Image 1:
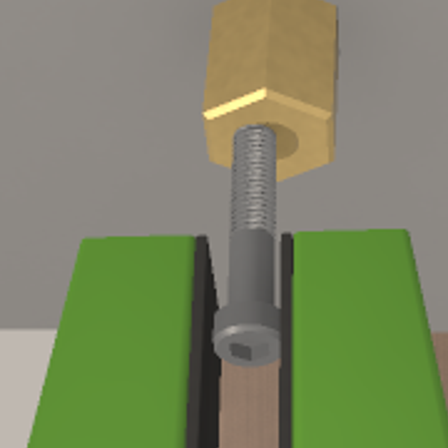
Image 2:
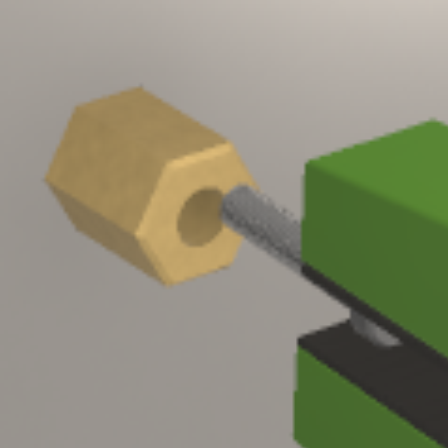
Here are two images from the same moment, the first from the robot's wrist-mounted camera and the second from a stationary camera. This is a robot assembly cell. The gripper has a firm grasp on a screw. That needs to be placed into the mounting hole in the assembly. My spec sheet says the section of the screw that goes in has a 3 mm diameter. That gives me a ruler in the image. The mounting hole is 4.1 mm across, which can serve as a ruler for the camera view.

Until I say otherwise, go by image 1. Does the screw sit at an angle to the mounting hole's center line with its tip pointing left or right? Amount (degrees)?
Left, 2 deg
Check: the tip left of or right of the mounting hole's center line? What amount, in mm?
Left, 1 mm
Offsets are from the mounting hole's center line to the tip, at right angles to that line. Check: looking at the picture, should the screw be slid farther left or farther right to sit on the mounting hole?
Farther right
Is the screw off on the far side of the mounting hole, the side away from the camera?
No
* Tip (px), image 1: [254, 137]
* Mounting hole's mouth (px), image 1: [269, 141]
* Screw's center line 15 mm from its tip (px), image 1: [250, 325]
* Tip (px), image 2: [236, 204]
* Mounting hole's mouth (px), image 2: [202, 217]
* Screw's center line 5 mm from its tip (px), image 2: [284, 236]
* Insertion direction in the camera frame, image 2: [-0.62, -0.45, 0.65]
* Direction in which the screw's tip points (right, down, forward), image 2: [-0.61, -0.48, 0.63]
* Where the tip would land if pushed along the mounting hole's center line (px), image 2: [226, 198]
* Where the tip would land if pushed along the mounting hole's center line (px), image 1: [255, 124]
